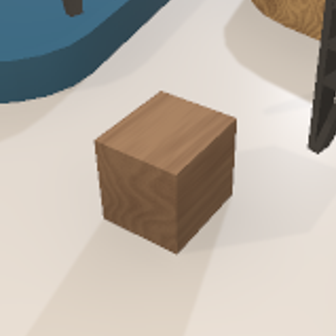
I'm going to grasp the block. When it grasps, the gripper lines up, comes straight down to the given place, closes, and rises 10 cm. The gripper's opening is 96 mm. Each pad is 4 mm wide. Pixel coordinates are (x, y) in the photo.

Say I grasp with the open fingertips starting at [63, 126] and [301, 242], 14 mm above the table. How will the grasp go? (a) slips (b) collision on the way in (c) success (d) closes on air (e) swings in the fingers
c
